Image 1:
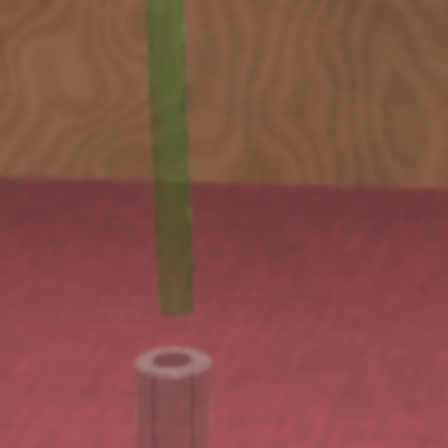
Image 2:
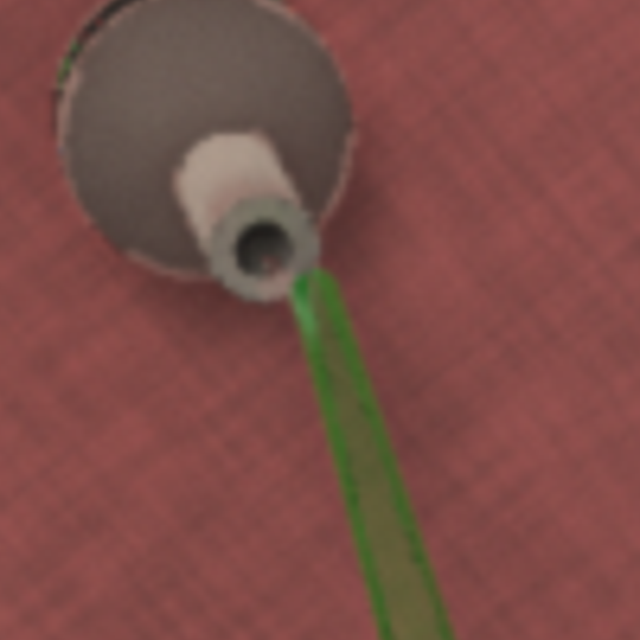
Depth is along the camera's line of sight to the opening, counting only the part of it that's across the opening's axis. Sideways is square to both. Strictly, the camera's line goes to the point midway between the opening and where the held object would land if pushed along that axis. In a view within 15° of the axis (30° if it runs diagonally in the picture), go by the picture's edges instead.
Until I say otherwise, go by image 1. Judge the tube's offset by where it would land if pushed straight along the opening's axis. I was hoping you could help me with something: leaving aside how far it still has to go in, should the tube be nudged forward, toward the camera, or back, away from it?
back
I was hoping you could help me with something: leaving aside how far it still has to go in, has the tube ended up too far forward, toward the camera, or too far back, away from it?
forward
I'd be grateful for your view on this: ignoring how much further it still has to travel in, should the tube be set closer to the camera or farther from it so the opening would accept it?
farther
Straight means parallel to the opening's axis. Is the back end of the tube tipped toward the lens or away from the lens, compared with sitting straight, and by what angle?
Away from the lens, 2°
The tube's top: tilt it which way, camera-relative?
Toward the camera.
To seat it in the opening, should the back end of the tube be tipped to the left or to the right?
right
